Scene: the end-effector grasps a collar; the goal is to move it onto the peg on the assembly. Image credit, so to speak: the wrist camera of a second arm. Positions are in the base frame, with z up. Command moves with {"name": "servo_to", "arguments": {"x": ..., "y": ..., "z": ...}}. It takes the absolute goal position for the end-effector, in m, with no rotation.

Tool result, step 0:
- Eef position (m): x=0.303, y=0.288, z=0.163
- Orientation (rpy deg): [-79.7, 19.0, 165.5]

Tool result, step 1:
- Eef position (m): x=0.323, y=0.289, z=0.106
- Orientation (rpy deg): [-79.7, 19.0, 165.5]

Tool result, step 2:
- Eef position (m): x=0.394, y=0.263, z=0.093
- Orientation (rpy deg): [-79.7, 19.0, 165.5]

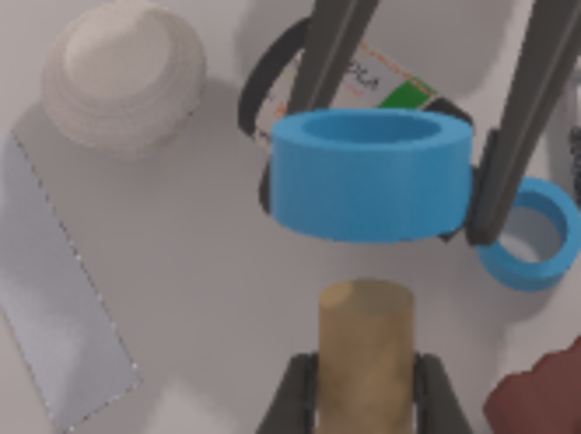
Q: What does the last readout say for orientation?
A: [-79.7, 19.0, 165.5]

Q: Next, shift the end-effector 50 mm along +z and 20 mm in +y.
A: {"name": "servo_to", "arguments": {"x": 0.394, "y": 0.283, "z": 0.143}}
